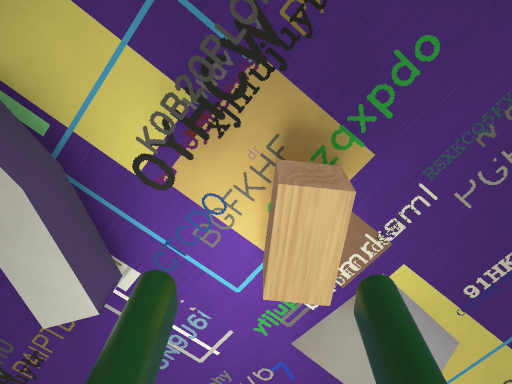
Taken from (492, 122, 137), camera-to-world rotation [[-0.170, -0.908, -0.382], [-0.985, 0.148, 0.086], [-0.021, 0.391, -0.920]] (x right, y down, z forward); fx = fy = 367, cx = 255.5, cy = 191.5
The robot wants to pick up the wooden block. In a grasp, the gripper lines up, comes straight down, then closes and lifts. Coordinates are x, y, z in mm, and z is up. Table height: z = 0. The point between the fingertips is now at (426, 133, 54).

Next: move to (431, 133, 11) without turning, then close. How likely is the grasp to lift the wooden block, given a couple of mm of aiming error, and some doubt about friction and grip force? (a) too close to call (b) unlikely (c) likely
b

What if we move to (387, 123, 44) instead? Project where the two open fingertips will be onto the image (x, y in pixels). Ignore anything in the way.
(239, 362) and (383, 365)

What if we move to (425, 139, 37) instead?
(170, 265) and (322, 268)

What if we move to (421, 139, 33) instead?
(177, 267) and (322, 270)

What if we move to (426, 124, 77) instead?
(192, 355) and (416, 361)

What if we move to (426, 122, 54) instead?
(216, 288) and (394, 291)

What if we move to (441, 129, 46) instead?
(184, 231) and (358, 234)

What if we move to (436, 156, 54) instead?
(85, 274) and (263, 278)

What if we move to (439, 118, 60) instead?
(216, 260) and (417, 264)
